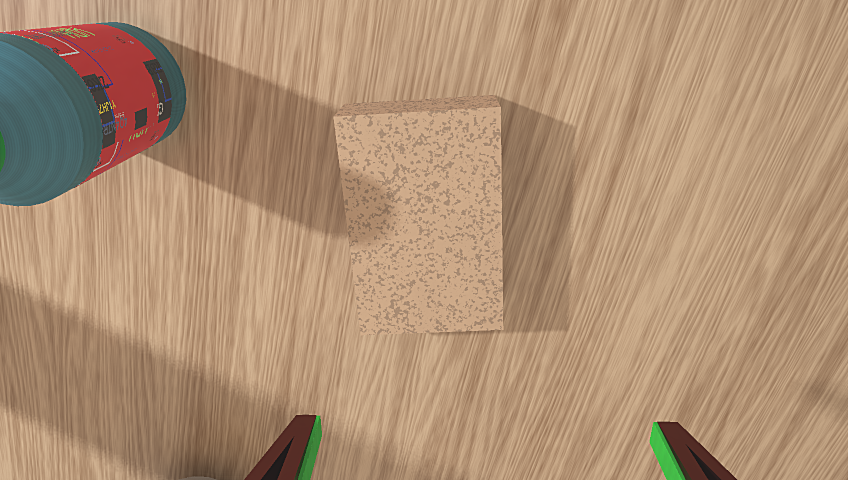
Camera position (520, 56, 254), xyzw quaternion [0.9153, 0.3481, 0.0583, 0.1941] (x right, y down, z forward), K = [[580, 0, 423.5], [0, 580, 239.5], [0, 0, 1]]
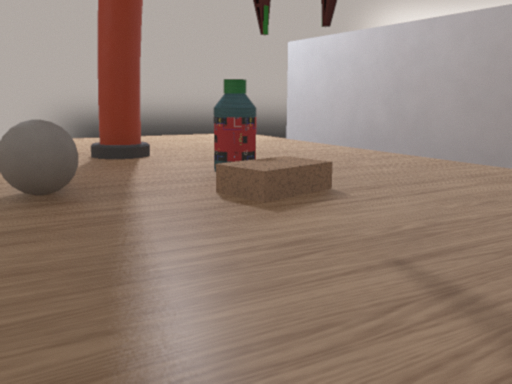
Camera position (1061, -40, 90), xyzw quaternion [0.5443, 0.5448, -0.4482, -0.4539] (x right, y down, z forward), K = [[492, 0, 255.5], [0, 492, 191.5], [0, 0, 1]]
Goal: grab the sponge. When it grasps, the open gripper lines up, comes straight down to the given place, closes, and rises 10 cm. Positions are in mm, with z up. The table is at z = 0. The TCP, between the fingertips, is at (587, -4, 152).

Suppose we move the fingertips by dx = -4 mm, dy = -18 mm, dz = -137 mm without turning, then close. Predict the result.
It's held firmly, and lifts cleanly.

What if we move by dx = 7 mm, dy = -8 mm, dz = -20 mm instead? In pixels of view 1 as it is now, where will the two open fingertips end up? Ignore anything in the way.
(338, 404) and (619, 409)
